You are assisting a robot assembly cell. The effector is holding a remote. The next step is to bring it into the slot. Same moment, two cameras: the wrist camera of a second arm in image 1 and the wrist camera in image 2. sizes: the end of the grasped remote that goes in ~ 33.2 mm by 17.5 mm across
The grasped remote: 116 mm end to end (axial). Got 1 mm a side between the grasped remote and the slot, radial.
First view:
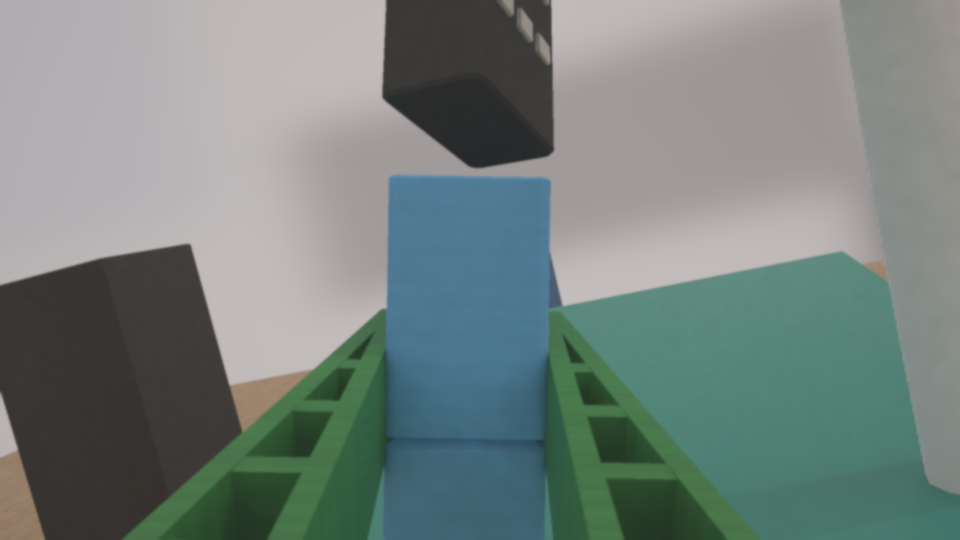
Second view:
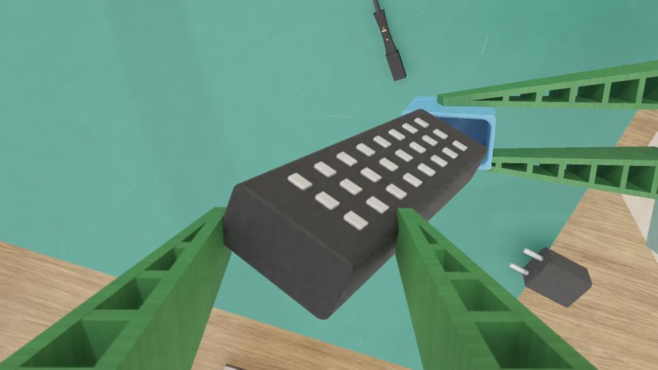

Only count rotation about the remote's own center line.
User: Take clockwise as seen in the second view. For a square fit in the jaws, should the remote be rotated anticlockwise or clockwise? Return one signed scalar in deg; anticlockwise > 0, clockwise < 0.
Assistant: 24
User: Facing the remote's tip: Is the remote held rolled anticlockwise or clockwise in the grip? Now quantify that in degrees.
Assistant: Anticlockwise, 24 deg
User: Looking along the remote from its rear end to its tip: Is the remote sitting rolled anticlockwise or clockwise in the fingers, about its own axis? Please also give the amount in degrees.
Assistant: Clockwise, 24 deg
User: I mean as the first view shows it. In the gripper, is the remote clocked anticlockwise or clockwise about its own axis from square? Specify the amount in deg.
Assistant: Anticlockwise, 24 deg
